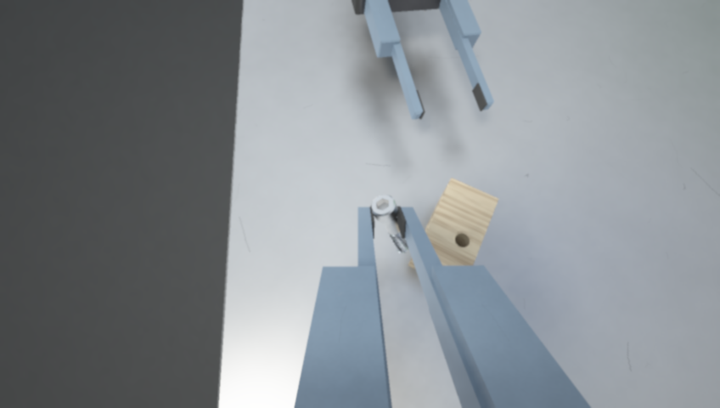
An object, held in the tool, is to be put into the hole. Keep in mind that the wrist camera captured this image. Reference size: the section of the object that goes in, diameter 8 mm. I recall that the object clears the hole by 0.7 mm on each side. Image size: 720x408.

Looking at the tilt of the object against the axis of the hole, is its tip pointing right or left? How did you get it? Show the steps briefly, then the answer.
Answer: Tip at x=402, y=247
50 mm back along its center line: x=383, y=206
If it were straight, that would be at x=417, y=217
The difference has a component of 31.7 px left
At about 2.08 px/mm, that's 31.7 / 2.08 = 15.2 mm
Its tail end leans asin(15.2 / 50) = 18° that way, so its tip points right
=> right
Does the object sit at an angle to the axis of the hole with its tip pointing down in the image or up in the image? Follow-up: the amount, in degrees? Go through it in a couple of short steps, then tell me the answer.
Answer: Tip at x=402, y=247
50 mm back along its center line: x=383, y=206
If it were straight, that would be at x=417, y=217
The difference has a component of 13.1 px up in the image
At about 1.92 px/mm, that's 13.1 / 1.92 = 6.8 mm
Its tail end leans asin(6.8 / 50) = 8° that way, so its tip points down in the image
=> down, 8°
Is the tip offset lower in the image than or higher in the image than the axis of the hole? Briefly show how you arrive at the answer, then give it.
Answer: Tip at x=402, y=247, hole at x=463, y=239
Gap along the axis ≈ 2.6 mm
Pushed straight in, it lands at x=402, y=248
Its miss has a component of 9.4 px down in the image
Scale that way ≈ 1.53 px/mm
Offset = 9.4 / 1.53 = 6.1 mm
=> lower
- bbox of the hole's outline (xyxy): [455, 232, 470, 246]
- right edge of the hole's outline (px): x=470, y=239
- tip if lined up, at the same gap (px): x=464, y=238
